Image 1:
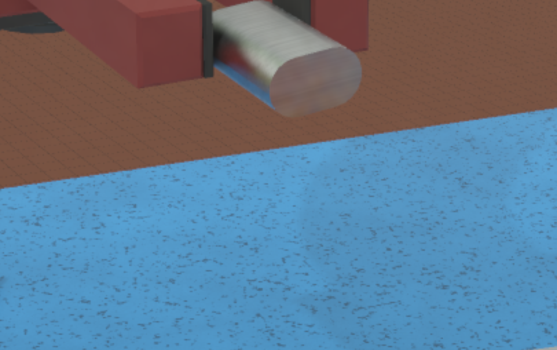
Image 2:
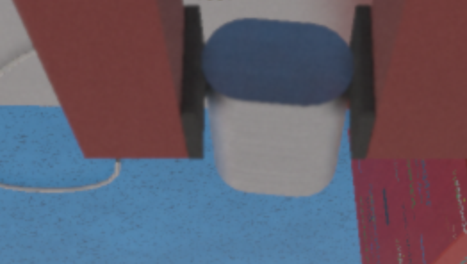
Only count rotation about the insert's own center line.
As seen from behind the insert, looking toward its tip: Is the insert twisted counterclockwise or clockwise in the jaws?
clockwise
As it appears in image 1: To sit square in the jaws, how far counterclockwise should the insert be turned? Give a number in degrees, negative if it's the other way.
-5.4
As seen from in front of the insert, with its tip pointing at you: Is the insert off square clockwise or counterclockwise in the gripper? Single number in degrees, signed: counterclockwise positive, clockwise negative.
5.4
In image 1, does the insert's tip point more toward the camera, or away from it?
toward
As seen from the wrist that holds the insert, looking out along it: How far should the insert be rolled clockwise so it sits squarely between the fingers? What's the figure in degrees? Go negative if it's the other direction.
-5.4
